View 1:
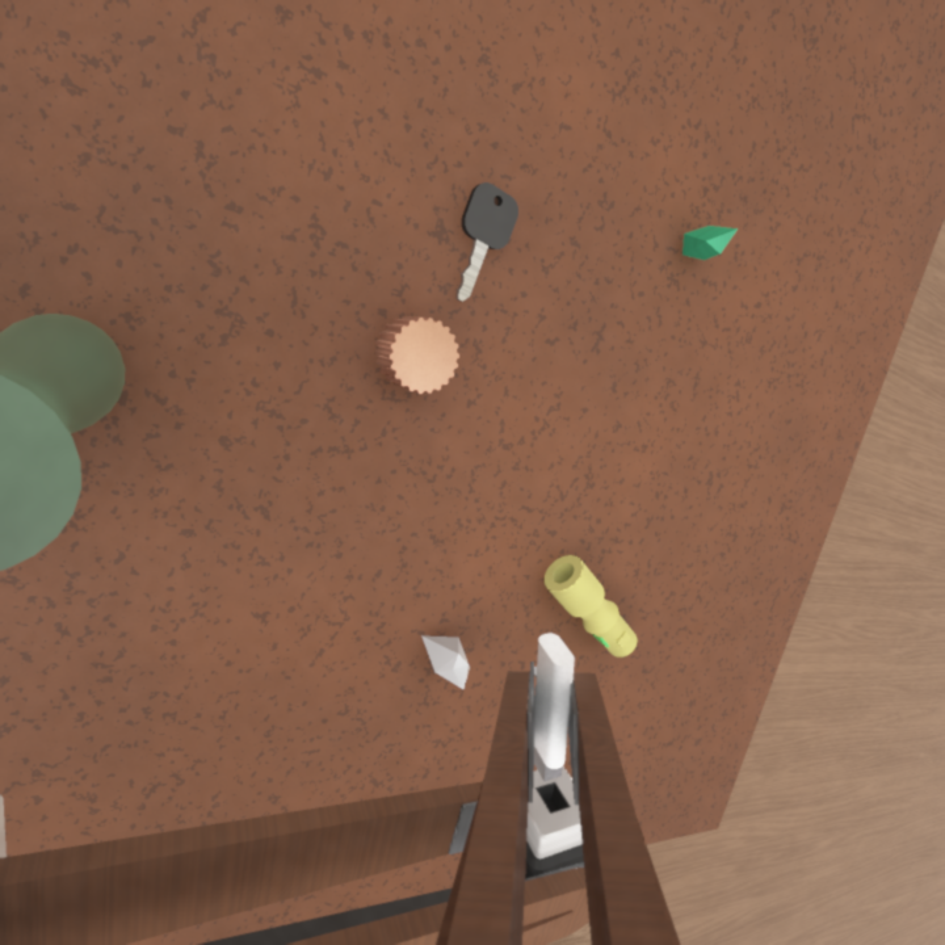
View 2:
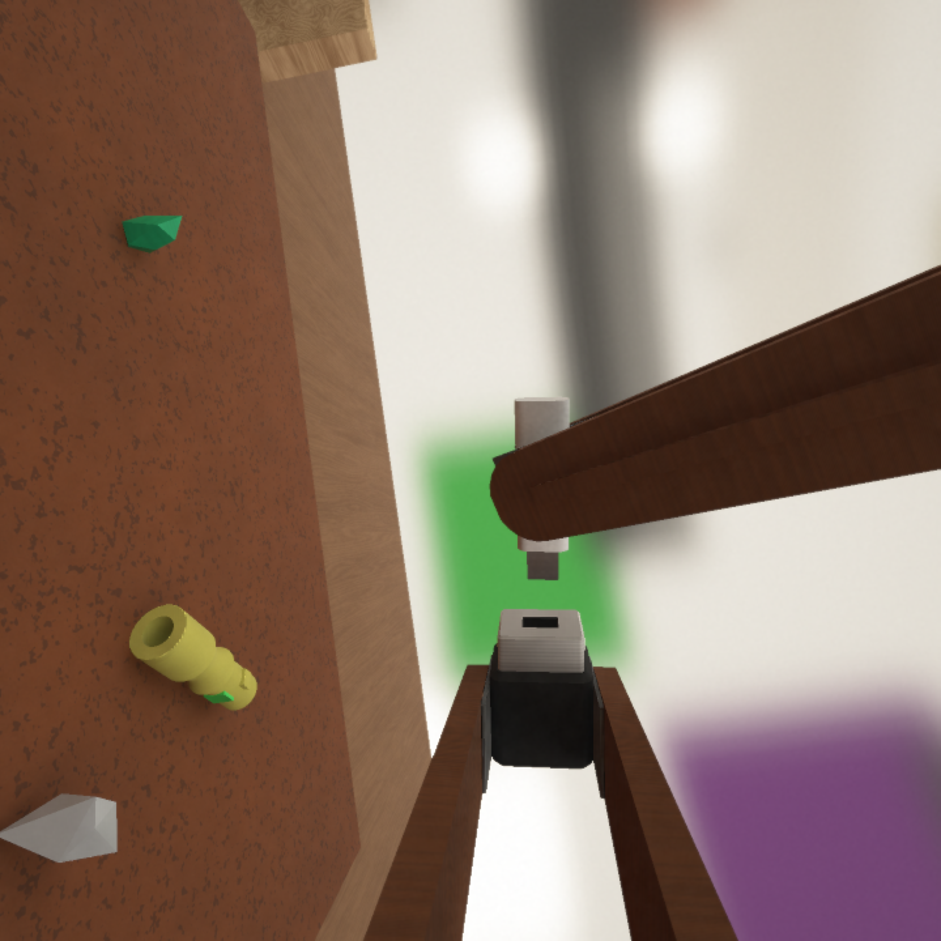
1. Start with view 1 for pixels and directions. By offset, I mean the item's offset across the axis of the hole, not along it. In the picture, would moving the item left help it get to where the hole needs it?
No

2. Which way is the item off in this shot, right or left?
It's off to the left.

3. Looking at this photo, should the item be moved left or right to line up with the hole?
It should be moved right.

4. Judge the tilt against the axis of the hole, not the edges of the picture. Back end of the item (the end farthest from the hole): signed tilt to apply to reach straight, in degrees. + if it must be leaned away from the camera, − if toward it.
5°

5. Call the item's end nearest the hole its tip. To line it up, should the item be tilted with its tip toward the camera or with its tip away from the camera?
Tilt it 5° with its tip toward the camera.

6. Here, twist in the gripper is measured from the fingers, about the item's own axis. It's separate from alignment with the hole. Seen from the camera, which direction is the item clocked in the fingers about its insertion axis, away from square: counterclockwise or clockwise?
counterclockwise

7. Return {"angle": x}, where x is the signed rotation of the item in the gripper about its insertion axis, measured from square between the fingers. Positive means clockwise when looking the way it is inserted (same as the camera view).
{"angle": -26}

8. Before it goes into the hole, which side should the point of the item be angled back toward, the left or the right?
It should be angled back toward the left.

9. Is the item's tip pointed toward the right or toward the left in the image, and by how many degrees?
Toward the right, 6°

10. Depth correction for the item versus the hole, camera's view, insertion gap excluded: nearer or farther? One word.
farther
